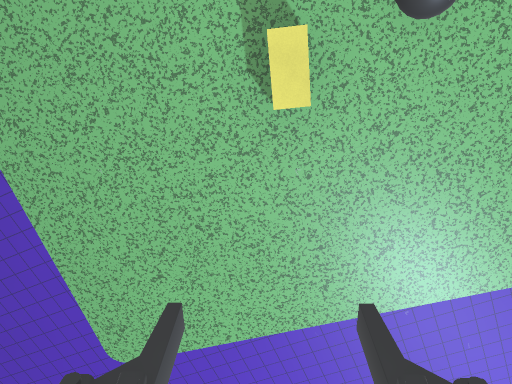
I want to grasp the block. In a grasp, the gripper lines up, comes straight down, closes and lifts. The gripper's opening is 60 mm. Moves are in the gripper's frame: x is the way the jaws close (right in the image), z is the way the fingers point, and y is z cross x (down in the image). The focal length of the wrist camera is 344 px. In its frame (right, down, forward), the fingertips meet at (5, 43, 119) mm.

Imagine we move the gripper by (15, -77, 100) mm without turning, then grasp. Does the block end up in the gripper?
No.

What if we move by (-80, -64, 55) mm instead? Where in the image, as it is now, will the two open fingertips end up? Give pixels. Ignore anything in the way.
(17, 109) and (153, 107)

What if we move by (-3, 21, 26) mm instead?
(195, 311) and (332, 311)

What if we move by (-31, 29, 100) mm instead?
(175, 243) and (268, 243)

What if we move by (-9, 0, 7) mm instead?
(163, 302) and (328, 302)

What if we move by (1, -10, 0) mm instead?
(182, 291) and (362, 291)

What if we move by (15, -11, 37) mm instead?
(234, 235) and (374, 235)

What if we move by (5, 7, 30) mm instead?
(212, 280) and (351, 280)

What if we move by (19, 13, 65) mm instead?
(248, 250) and (361, 250)
